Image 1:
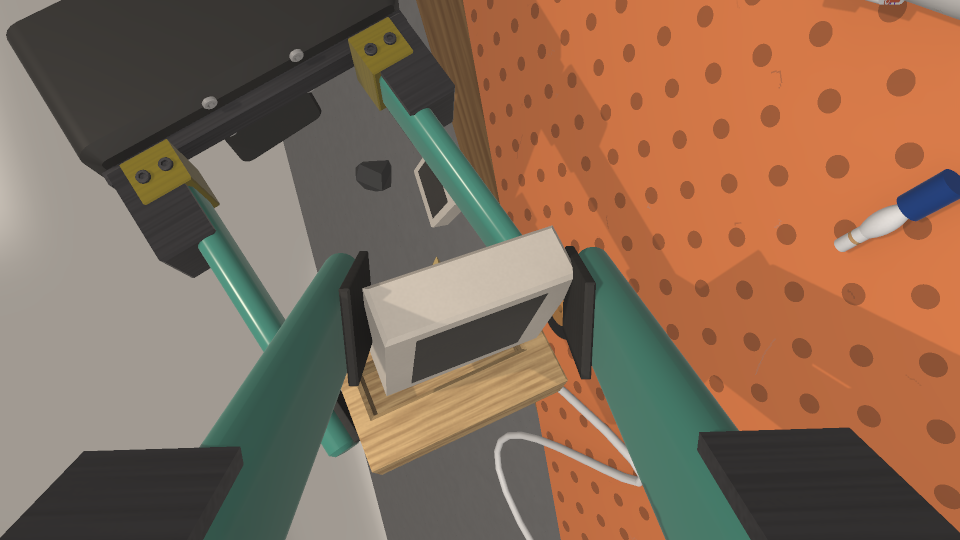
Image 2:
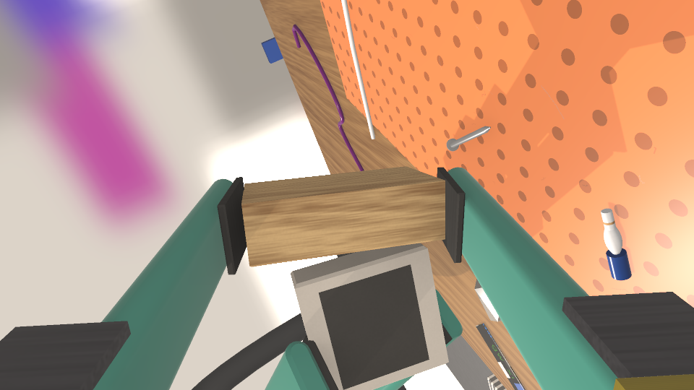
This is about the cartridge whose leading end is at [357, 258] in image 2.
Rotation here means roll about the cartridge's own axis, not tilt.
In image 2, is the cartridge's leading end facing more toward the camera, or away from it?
Toward
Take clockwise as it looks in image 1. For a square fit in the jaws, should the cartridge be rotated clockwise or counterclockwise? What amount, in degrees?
22 degrees clockwise
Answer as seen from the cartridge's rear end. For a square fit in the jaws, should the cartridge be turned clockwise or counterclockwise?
Clockwise
